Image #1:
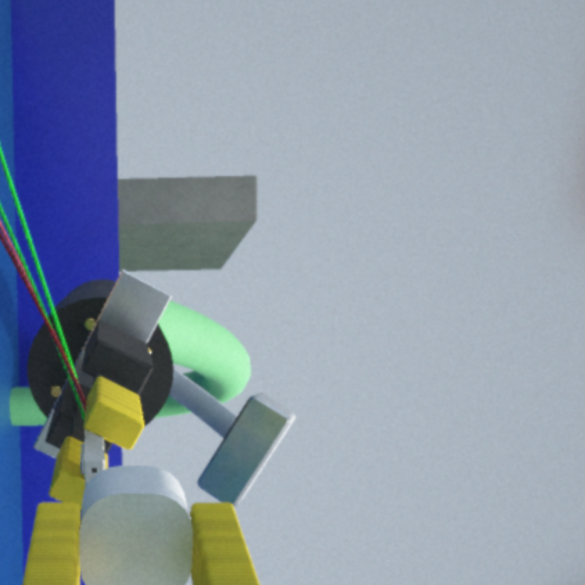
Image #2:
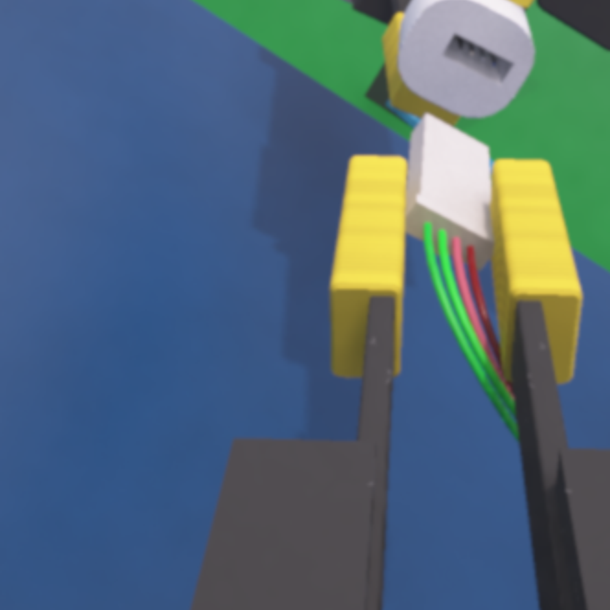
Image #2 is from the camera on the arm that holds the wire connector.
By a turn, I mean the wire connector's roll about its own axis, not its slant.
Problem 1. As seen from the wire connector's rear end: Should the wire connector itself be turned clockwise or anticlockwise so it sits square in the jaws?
anticlockwise
